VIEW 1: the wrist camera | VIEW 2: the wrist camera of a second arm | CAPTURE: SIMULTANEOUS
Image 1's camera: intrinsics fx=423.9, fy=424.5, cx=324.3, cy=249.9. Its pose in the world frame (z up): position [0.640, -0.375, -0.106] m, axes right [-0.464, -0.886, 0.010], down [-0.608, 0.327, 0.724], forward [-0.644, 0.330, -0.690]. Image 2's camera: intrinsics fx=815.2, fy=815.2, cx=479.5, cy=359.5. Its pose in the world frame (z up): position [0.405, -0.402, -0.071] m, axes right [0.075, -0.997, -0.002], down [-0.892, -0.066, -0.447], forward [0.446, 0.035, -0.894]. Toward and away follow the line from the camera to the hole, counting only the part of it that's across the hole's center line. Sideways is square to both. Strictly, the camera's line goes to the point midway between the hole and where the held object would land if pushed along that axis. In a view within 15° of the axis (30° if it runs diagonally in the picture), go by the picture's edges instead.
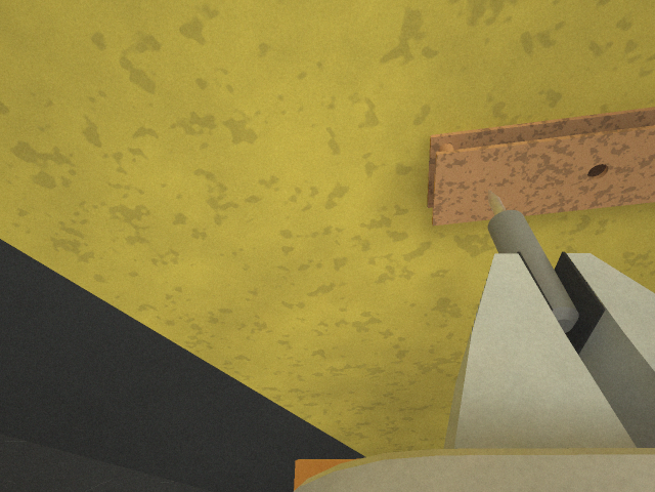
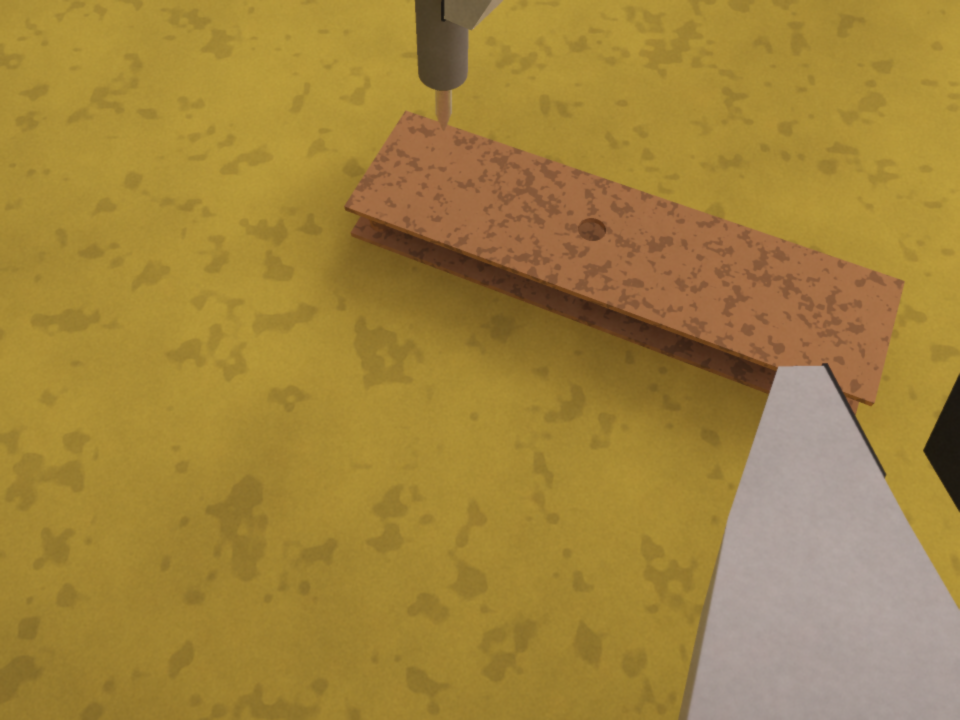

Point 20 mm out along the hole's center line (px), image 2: (603, 173)
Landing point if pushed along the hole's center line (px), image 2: (445, 157)
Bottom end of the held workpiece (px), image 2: (443, 130)

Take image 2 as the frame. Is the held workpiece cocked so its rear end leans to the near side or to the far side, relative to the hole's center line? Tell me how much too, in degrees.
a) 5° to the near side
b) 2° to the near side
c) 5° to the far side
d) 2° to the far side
d

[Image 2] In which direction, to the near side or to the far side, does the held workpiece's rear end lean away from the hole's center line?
Far side

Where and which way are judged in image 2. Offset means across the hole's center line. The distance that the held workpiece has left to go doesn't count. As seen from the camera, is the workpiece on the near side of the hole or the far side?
far
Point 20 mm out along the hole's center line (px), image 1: (626, 210)

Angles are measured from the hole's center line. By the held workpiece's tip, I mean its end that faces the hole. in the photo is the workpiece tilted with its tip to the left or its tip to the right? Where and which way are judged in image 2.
left

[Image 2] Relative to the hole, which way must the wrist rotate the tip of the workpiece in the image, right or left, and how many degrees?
Right, 2 degrees
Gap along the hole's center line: 9.5 mm
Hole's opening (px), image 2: (591, 229)
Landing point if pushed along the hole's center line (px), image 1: (481, 173)

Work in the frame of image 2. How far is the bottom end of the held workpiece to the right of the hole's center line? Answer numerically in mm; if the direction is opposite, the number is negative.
-35.7

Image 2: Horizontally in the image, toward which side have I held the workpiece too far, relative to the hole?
The left.
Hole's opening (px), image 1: (597, 172)
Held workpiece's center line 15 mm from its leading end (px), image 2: (443, 80)
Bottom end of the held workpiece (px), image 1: (488, 190)
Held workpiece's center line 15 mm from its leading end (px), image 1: (503, 219)
